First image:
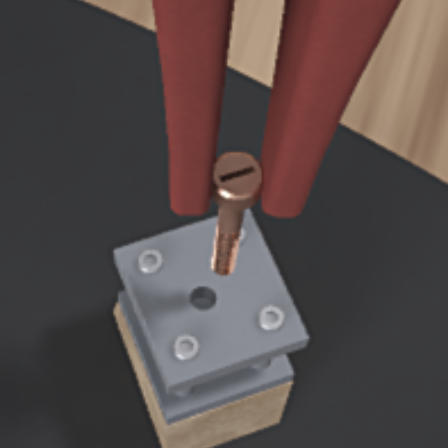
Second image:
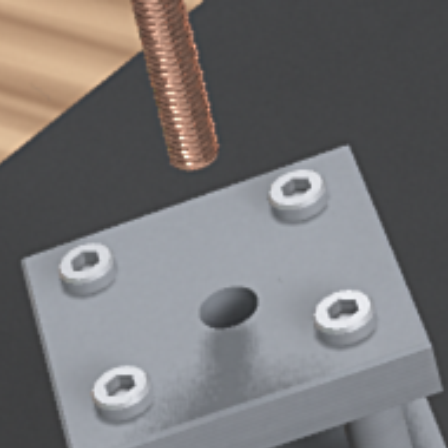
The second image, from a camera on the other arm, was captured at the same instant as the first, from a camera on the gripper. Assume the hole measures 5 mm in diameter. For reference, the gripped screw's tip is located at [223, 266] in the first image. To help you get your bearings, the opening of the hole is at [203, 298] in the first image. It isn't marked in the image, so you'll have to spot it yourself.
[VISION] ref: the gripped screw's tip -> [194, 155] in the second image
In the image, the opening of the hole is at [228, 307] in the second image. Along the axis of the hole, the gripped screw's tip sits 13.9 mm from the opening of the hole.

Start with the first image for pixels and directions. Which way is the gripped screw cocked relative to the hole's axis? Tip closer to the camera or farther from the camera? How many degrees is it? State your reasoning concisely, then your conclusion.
Tip at [223, 266]
30 mm back along its center line: [236, 183]
If it were straight, that would be at [236, 173]
The difference has a component of 9.9 px closer to the camera
At about 5.87 px/mm, that's 9.9 / 5.87 = 1.7 mm
Its tail end leans asin(1.7 / 30) = 3° that way, so its tip points farther from the camera
Answer: 3° farther
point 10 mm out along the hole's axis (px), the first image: [205, 274]
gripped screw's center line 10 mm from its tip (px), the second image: [170, 54]
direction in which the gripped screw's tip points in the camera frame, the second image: [0.29, 0.63, 0.72]
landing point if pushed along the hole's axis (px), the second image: [234, 284]
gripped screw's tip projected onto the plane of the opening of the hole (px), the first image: [218, 298]
